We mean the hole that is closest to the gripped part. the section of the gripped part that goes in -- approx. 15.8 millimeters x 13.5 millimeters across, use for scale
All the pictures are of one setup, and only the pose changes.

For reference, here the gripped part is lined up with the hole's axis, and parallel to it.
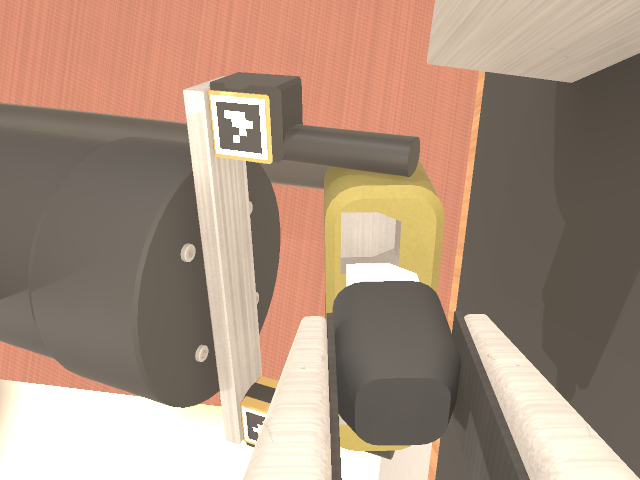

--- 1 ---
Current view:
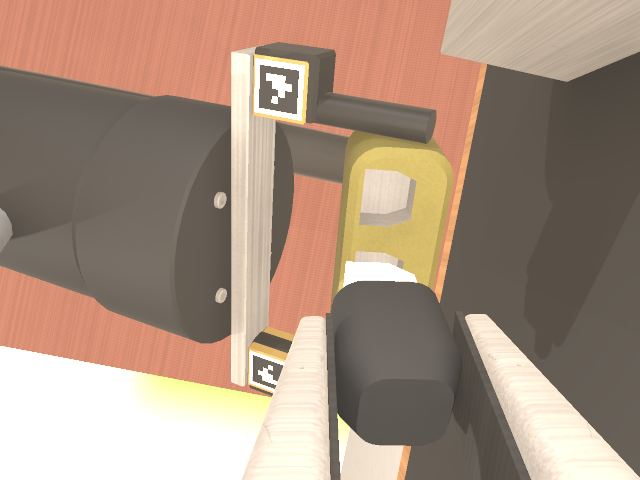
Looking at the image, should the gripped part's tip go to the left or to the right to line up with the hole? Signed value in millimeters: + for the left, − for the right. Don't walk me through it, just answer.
-8
